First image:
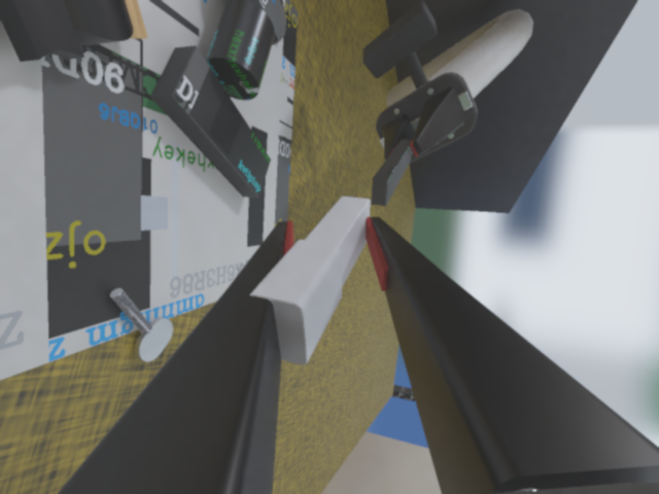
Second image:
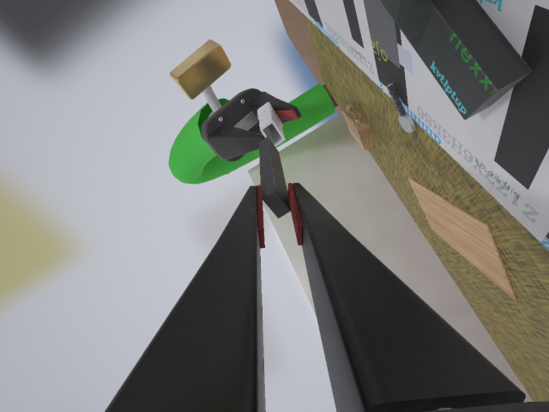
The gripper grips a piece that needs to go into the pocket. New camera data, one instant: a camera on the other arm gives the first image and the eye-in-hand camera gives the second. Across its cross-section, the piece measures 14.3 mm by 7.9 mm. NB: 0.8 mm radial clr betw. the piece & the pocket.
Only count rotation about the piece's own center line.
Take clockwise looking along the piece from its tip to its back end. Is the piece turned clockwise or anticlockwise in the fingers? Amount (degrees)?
clockwise, 32 deg

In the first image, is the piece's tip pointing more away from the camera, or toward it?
toward

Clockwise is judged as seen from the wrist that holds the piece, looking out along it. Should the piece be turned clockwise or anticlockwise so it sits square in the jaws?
clockwise
